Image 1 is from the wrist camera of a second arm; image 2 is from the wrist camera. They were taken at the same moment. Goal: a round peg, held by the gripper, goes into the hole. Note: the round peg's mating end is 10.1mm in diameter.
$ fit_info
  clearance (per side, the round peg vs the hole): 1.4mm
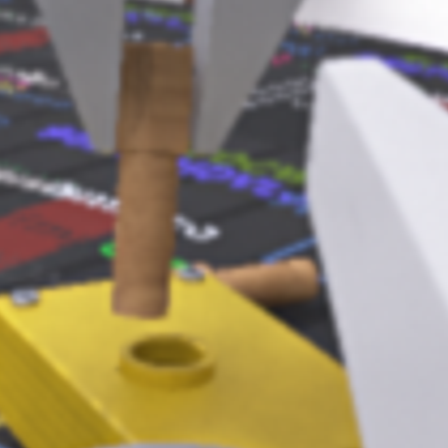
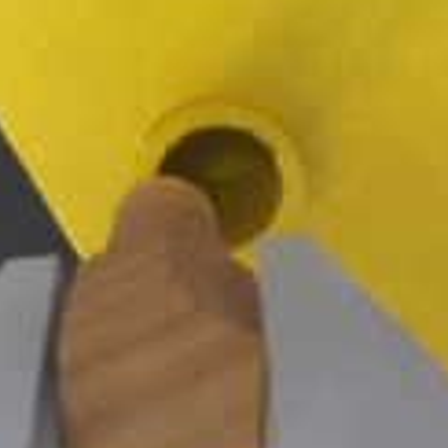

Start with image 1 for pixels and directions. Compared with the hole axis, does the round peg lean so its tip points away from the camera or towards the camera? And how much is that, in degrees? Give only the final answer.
towards, 12°

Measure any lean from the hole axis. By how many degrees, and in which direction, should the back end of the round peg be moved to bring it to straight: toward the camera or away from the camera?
12°, toward the camera

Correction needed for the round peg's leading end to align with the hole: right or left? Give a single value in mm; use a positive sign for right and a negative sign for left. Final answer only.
+5.2

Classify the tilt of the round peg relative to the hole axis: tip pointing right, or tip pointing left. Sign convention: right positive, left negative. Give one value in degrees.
-2

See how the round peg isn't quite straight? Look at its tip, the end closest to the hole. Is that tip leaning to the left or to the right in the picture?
Left
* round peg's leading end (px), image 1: (139, 313)
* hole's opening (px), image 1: (167, 351)
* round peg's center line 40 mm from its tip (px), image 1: (154, 79)
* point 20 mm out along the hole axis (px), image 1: (172, 242)
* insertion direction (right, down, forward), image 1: [0.03, 0.91, 0.41]
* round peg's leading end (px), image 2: (164, 230)
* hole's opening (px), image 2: (218, 191)
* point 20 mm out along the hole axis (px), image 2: (219, 285)
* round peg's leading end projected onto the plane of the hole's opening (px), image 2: (166, 199)
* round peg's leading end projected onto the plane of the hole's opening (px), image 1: (138, 352)

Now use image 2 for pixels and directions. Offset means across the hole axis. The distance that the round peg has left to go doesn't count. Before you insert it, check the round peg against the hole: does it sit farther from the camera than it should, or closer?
Farther

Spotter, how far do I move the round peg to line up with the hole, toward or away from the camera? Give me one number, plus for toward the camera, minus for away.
+1.0 mm

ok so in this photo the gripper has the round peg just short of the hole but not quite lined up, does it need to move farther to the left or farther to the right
farther to the right

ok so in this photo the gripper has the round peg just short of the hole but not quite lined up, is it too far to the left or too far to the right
too far to the left
